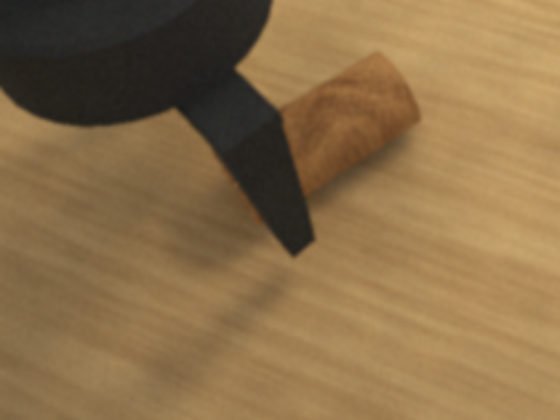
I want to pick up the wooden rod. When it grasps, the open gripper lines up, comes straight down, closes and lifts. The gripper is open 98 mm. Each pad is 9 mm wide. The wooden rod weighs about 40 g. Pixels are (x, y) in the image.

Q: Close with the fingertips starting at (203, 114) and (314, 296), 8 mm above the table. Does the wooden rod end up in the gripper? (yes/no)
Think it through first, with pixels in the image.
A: Way in: clear.
The fingers overlap it by 26 mm from their tips.
Width at the pads: 33 mm
Once gripped, the pads press on it head-on.
Weight: about 40 g
Center of mass: (319, 135), 34 mm horizontally from the middle of where it's gripped
The pads can hold that.
Answer: yes
